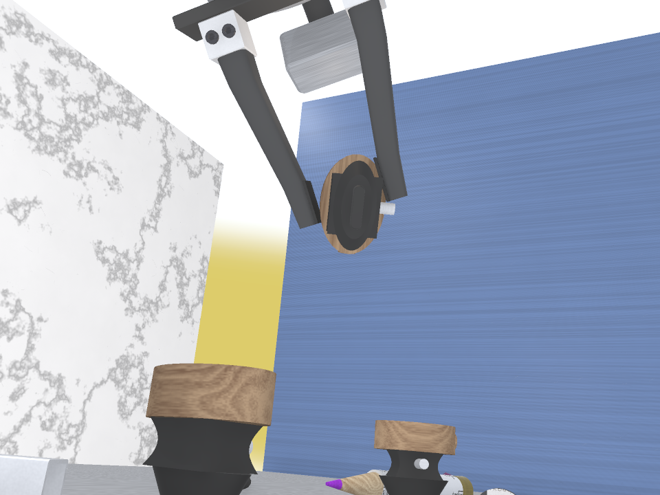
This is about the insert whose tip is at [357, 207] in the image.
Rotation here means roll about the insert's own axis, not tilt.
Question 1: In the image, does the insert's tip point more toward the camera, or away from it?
toward
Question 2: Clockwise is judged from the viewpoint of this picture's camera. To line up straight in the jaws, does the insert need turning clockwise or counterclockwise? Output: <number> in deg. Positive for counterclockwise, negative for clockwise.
24
